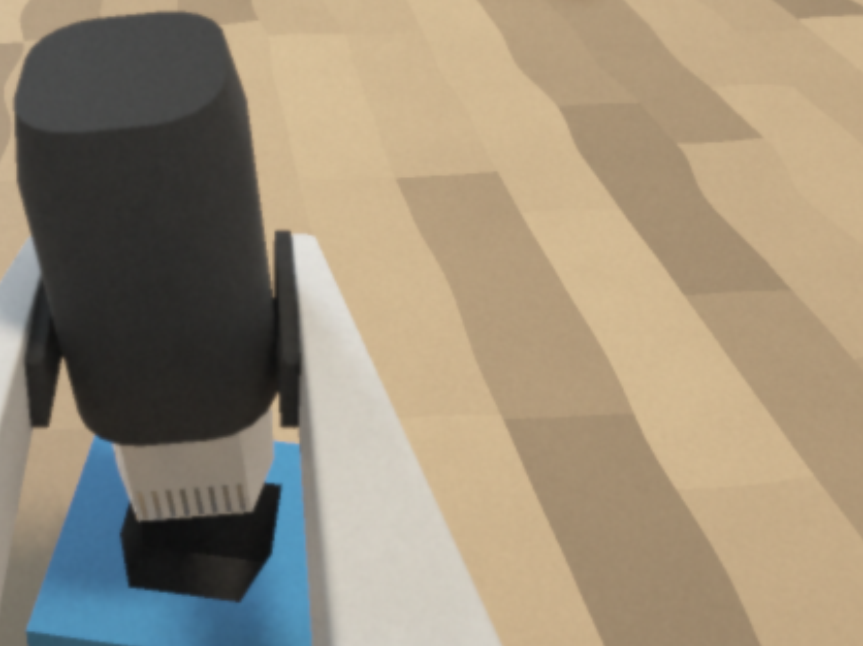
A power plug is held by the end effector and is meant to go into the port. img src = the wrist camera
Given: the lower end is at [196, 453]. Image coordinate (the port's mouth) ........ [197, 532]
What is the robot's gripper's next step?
Tilt the power plug's top 6.8° right and 4.5° farther from the camera, pivoting on its lower end. Turn it 8.9° clockwise, as seen from its top. Then push it straight in.
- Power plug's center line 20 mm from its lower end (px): [165, 294]
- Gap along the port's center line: 10.1 mm
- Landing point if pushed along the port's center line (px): [198, 531]
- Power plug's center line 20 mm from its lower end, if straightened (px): [193, 280]
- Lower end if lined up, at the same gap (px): [196, 454]
